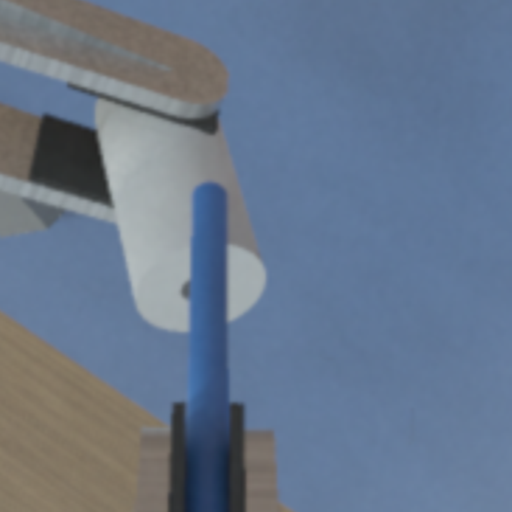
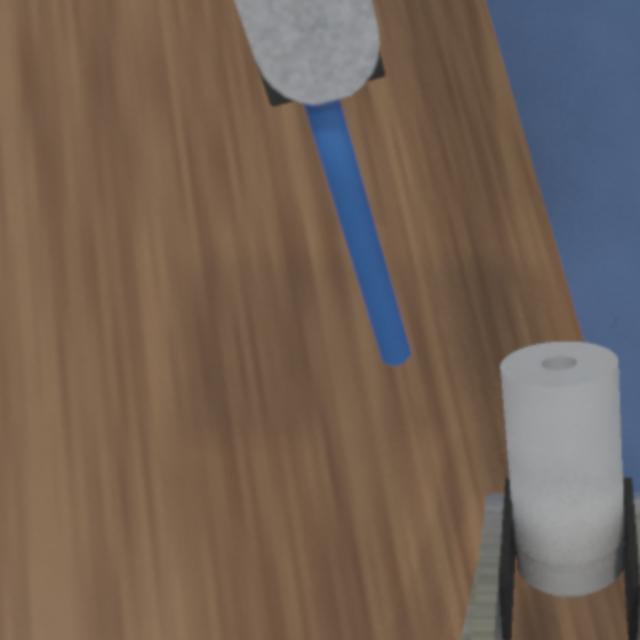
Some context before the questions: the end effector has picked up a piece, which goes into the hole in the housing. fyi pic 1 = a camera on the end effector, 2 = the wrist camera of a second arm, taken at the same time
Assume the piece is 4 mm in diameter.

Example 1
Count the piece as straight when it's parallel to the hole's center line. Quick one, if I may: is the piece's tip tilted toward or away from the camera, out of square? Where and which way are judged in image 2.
Away

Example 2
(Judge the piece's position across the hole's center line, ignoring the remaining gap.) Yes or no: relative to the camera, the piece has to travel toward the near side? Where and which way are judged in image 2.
No

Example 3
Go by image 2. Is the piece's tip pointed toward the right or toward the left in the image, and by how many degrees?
Toward the right, 6.4°

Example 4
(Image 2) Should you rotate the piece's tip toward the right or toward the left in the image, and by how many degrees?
Toward the left, 6.4°

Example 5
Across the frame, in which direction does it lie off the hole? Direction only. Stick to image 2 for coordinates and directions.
left

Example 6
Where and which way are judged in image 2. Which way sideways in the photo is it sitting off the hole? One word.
left

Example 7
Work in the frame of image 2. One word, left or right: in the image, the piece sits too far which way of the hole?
left
